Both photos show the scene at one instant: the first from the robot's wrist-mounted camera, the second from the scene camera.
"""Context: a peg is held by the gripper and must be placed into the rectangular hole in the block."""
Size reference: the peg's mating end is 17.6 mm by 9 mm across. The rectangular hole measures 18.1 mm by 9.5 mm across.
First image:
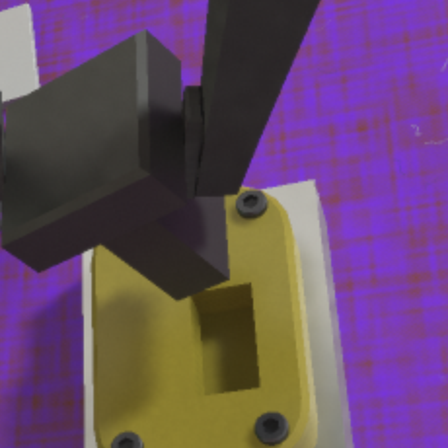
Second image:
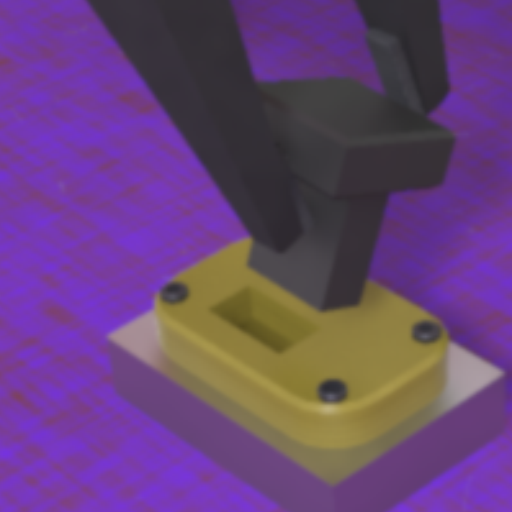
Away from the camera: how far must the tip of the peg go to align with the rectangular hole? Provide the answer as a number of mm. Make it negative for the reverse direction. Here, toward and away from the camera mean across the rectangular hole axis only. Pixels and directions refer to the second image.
7.7

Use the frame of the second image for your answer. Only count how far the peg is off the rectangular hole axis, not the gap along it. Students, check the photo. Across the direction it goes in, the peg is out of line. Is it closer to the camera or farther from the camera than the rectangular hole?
Closer

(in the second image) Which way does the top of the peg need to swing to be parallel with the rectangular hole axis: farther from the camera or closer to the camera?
closer

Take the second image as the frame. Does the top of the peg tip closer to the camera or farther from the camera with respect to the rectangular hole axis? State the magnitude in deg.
farther, 13°
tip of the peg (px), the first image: (200, 240)
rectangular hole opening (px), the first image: (223, 339)
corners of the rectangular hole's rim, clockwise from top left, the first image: (189, 293), (251, 282), (260, 387), (195, 397)
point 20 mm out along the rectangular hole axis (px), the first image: (193, 268)
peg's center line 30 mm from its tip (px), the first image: (72, 137)
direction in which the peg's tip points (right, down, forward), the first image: [0.67, 0.42, 0.61]
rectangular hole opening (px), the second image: (264, 318)
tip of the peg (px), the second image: (302, 285)
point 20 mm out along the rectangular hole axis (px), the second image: (254, 219)
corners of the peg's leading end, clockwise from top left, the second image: (246, 265), (285, 260), (359, 305), (320, 312)
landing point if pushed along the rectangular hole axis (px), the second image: (307, 343)
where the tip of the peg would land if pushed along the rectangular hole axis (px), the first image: (217, 282)

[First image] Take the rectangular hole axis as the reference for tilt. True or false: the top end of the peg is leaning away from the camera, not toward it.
True

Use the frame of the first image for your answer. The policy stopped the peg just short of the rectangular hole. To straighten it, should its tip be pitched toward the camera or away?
Its tip should be pitched away from the camera.
